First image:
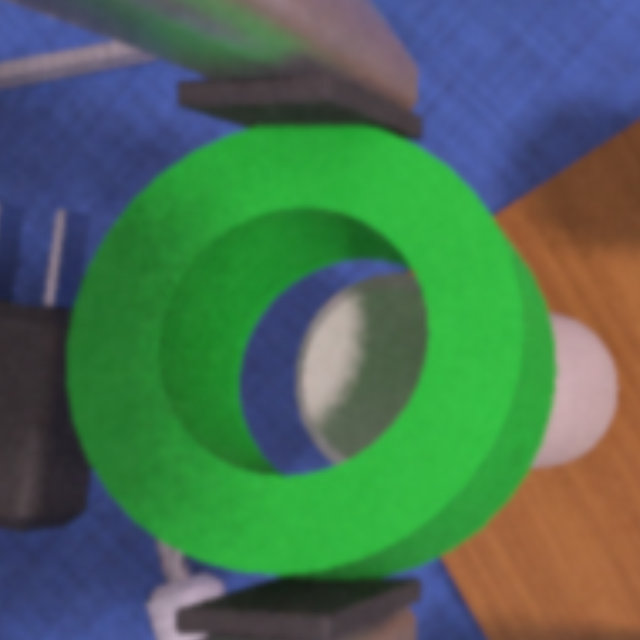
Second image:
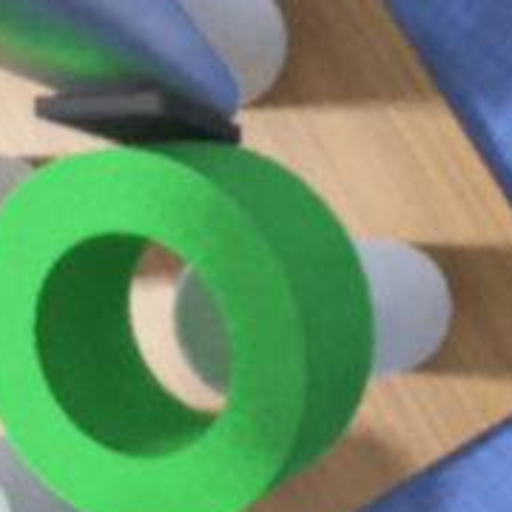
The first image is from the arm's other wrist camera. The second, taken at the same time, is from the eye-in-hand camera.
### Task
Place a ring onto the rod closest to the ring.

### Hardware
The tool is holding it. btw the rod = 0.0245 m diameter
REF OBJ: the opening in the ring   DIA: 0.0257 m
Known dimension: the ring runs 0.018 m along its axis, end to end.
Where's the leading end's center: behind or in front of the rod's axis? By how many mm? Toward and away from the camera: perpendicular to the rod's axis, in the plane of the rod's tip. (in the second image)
0.2 mm behind
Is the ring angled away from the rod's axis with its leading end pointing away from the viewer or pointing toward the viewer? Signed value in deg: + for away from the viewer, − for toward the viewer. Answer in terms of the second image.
-7
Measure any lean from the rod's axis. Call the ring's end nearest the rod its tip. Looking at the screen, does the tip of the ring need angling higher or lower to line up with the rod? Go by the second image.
Lower
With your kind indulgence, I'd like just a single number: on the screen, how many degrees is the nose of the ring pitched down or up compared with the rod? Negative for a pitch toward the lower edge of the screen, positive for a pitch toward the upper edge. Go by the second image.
+9°
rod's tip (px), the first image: (387, 378)
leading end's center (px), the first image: (356, 375)
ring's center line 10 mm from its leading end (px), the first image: (322, 356)
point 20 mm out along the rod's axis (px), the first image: (301, 372)
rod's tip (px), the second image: (248, 315)
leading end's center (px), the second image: (217, 317)
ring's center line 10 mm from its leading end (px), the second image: (170, 333)
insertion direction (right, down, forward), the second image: [0.22, -0.05, 0.97]
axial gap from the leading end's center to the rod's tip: 8.3 mm
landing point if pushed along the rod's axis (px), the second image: (246, 315)
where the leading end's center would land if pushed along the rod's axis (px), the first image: (388, 377)
